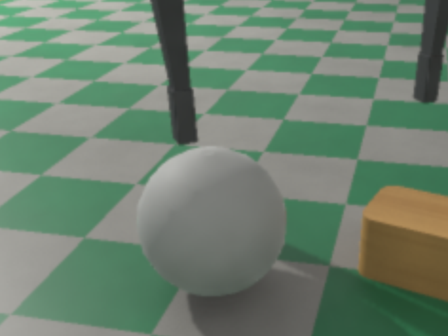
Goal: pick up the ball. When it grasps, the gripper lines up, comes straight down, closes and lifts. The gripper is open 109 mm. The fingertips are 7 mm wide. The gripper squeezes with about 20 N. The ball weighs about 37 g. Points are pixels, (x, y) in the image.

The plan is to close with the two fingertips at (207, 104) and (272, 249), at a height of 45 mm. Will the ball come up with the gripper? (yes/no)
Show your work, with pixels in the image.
Way in: clear.
The fingers overlap it by 3 mm from their tips.
They meet a corner or a slope.
That's too steep for friction to hold.
Answer: no
